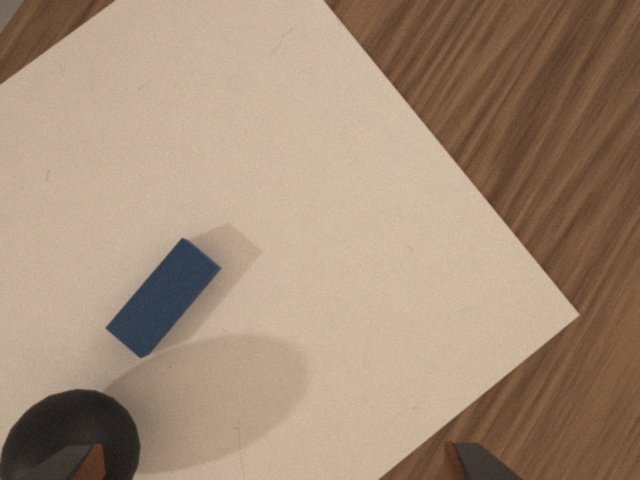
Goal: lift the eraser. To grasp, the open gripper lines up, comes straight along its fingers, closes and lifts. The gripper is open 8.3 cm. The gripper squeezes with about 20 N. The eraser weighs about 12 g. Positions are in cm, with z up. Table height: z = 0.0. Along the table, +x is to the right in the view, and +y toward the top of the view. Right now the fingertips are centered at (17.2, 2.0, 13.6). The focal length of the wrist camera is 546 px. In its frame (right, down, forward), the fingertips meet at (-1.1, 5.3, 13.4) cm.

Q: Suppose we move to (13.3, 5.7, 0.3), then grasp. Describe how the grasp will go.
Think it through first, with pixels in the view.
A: Open fingertips: (132, 295) and (301, 294)
Their height above the table: 0.3 cm
Way in: a finger hits the eraser at (123, 310).
Answer: A finger hits the eraser on the way in.

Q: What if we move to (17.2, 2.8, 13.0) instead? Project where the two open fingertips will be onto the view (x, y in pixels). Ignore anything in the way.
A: (115, 416) and (436, 413)

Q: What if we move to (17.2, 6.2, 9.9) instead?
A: (154, 283) and (414, 281)

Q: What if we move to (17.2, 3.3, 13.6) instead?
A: (106, 401) and (442, 398)
